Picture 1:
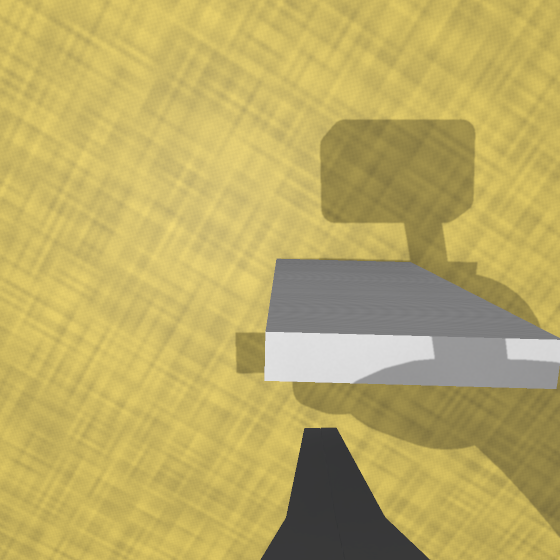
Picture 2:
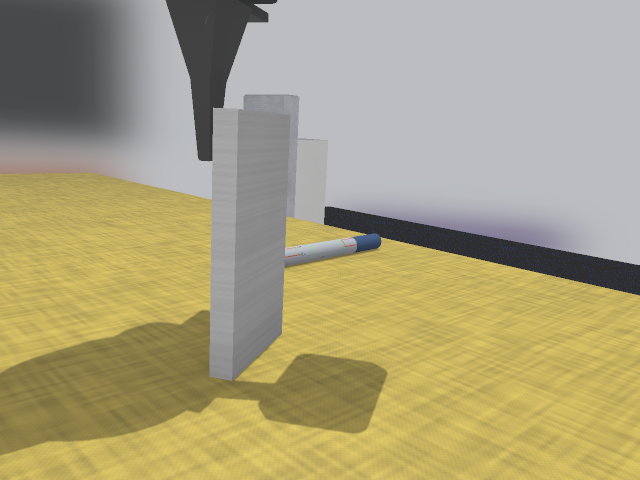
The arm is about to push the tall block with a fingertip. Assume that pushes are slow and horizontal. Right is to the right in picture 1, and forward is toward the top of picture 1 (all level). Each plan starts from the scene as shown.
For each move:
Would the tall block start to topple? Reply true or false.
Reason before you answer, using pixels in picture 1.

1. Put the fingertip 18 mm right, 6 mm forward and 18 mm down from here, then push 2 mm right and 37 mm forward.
Center of mass: (364, 299)
Path: (366, 392) to (378, 289)
The push is 83 mm up, and the edge of the base is 6 mm past the center of mass.
Tipping takes table friction over about 0.1, and most tables have more.
Answer: true

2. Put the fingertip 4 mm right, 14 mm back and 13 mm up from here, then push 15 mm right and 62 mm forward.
Center of mass: (364, 299)
Path: (336, 502) to (397, 292)
The push is 114 mm up, and the edge of the base is 7 mm past the center of mass.
Tipping takes table friction over about 0.1, and most tables have more.
Answer: true
